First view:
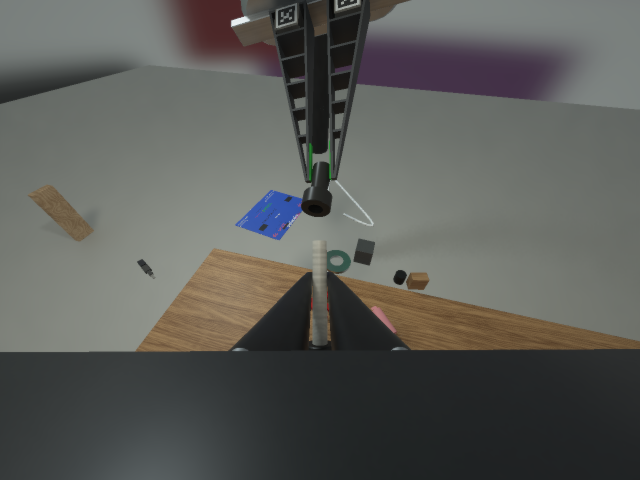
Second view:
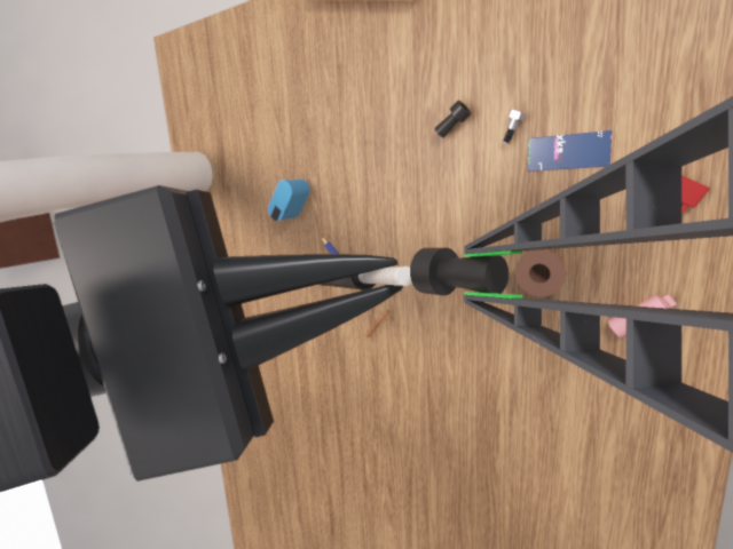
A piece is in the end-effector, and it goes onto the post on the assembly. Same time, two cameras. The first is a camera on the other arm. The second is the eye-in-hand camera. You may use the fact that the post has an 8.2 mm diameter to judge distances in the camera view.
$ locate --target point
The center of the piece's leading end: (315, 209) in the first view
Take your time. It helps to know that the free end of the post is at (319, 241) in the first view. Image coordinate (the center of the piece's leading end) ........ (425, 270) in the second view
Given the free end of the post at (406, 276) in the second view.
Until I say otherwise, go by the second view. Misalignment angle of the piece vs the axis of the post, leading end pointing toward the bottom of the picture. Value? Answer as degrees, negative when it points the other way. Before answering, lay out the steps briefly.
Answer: Leading end at (425, 270)
30 mm back along its center line: (492, 275)
If it were straight, that would be at (468, 269)
The difference has a component of 5.6 px toward the bottom of the picture
At about 3.09 px/mm, that's 5.6 / 3.09 = 1.8 mm
Its back end leans asin(1.8 / 30) = 3° that way, so its leading end points toward the top of the picture
Answer: -3
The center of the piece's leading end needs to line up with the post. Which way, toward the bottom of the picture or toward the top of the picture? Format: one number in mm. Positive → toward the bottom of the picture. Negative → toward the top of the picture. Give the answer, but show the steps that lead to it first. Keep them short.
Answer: Leading end at (425, 270), post at (406, 276)
Gap along the axis ≈ 19.2 mm
Pushed straight on, it lands at (405, 270)
Its miss has a component of 5.4 px toward the top of the picture
Scale that way ≈ 2.34 px/mm
Offset = 5.4 / 2.34 = 2.3 mm
Answer: 2.3
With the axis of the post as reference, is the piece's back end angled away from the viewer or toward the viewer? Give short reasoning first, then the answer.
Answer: If it were straight, the piece would be seen about 26° from end-on
It's seen about 47° from end-on
Its back end leans 47 - 26 = 21° away from the viewer, so its leading end points toward the viewer
Answer: Away
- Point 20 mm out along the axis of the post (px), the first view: (319, 207)
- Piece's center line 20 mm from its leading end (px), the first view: (320, 182)
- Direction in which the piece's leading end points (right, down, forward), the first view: [-0.14, 0.88, -0.45]
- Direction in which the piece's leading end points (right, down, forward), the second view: [-0.62, -0.06, 0.78]
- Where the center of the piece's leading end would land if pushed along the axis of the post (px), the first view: (315, 241)
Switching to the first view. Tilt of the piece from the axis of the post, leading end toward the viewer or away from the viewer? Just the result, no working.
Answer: Toward
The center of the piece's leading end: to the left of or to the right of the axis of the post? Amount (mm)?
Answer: 2.3 mm left
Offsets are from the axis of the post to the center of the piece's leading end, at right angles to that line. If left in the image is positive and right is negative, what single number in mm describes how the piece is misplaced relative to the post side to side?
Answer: +2.3 mm
